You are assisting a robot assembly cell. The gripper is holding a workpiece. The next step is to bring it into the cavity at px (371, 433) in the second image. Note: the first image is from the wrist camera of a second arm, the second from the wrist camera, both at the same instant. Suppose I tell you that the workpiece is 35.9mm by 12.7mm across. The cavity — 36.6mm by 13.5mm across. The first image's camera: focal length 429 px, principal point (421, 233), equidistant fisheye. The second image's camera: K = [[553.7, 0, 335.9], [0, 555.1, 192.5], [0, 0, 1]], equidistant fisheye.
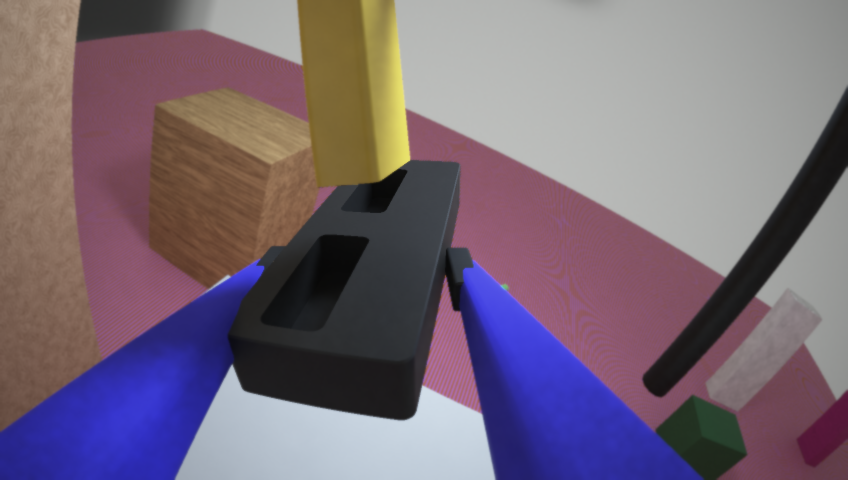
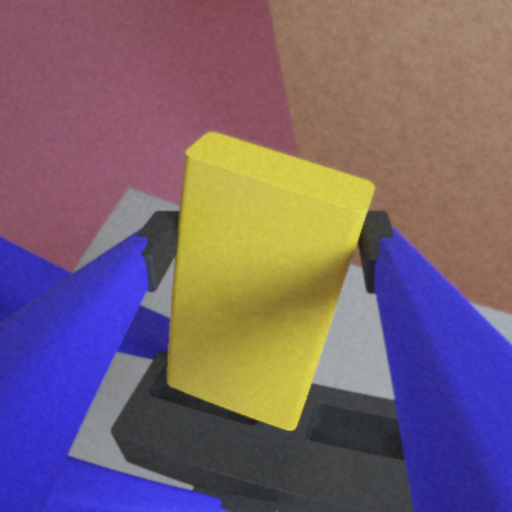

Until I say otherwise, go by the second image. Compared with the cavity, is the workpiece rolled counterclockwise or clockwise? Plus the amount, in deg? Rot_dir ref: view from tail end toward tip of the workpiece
1.6° counterclockwise
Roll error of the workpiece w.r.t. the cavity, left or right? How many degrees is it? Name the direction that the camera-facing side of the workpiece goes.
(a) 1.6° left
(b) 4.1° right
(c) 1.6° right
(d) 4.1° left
c
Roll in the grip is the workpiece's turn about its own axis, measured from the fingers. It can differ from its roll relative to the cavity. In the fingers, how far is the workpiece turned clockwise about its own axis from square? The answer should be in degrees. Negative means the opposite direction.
+13.9
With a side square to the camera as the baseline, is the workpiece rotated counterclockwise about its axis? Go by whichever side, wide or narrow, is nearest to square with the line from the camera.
No
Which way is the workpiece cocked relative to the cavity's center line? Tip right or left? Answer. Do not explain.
Left
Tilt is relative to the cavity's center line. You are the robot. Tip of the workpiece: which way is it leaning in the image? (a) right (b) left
b
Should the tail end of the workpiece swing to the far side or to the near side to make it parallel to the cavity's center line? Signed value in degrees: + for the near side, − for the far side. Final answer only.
+2.9
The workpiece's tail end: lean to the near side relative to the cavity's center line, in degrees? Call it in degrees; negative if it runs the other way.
-2.9
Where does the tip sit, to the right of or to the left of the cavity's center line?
Left
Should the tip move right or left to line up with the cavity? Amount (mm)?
36.4 mm right
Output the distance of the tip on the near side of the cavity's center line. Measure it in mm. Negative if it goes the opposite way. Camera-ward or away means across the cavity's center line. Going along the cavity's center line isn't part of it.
-3.2
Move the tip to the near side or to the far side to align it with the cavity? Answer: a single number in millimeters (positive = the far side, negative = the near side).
-3.2
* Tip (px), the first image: (370, 171)
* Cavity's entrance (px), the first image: (377, 187)
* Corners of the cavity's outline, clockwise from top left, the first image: (372, 168), (408, 169), (384, 213), (338, 210)
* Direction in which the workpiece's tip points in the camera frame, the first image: [0.09, 0.96, 0.27]
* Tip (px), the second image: (236, 391)
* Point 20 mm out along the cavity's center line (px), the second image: (375, 393)
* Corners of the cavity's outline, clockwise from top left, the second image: (315, 402), (437, 426), (430, 465), (302, 438)
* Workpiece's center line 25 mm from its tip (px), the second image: (248, 326)
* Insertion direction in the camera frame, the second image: [-0.02, 0.83, 0.55]
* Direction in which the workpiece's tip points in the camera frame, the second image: [-0.24, 0.84, 0.48]
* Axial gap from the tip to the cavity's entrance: 18.6 mm
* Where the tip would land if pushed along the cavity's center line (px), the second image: (243, 429)
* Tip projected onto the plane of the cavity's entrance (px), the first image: (374, 244)
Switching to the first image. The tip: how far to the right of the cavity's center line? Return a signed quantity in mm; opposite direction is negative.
-1.6
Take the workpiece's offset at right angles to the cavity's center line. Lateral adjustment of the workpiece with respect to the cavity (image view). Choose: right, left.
Right
